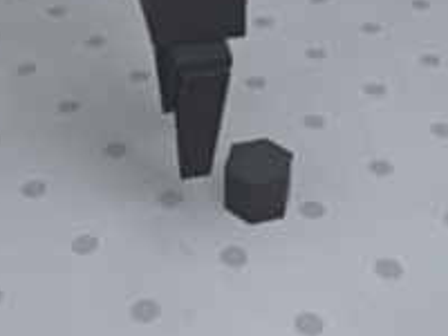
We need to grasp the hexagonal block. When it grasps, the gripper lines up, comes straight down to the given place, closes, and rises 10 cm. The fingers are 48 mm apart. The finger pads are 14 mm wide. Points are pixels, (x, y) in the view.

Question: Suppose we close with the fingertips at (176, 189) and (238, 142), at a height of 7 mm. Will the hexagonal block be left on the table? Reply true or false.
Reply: true
